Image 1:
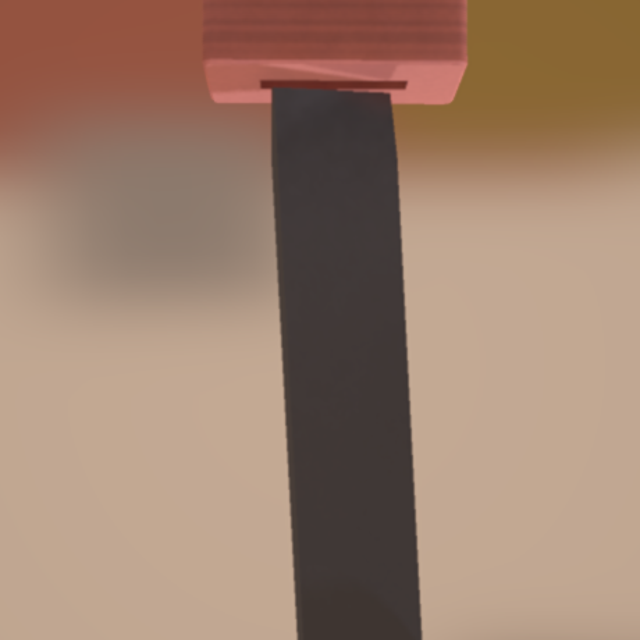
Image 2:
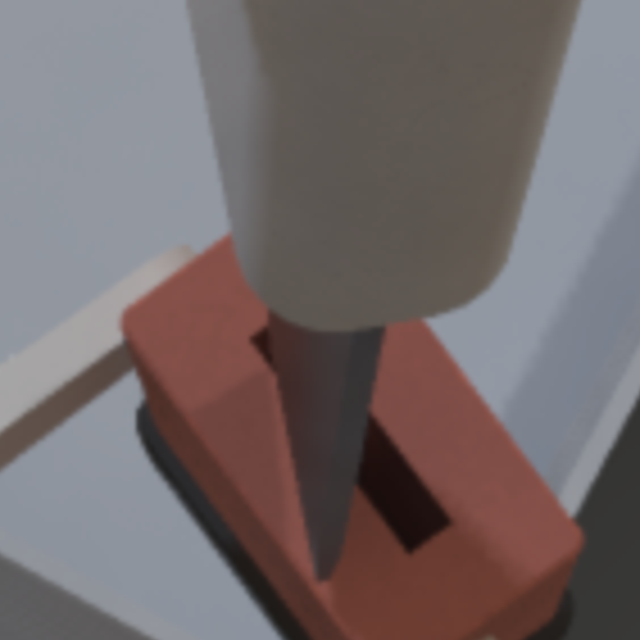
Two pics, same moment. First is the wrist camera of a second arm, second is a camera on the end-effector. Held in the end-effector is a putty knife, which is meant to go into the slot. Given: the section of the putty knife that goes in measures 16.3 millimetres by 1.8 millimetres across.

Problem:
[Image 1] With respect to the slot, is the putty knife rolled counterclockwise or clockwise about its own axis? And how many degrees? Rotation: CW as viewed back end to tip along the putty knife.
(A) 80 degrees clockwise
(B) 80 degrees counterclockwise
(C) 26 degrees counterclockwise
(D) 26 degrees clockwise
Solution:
D

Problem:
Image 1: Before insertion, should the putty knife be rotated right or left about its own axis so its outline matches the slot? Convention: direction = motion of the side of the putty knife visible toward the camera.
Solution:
Left

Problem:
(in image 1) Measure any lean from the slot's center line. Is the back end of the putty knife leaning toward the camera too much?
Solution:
No

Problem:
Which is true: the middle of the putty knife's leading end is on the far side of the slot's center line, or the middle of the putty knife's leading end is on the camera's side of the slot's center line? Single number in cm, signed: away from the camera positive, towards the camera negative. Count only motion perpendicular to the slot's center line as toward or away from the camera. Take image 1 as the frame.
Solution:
-0.44

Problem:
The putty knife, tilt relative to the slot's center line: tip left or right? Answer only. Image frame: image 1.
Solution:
Left

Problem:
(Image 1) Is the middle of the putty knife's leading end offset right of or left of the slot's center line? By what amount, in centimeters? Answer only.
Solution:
Left, 0.02 cm
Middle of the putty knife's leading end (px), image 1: (332, 90)
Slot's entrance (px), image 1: (333, 84)
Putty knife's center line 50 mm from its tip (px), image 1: (353, 503)
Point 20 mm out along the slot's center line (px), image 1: (333, 244)
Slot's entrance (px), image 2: (350, 430)
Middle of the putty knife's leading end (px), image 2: (300, 468)
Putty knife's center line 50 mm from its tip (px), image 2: (330, 249)
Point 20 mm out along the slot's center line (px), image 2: (348, 383)
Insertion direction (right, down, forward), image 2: [0.01, 0.02, 1.00]
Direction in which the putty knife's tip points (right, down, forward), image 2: [-0.05, 0.12, 0.99]
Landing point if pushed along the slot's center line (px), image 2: (300, 472)
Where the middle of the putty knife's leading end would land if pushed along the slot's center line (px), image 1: (331, 74)

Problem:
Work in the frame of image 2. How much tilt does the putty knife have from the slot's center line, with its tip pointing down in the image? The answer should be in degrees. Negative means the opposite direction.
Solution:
6
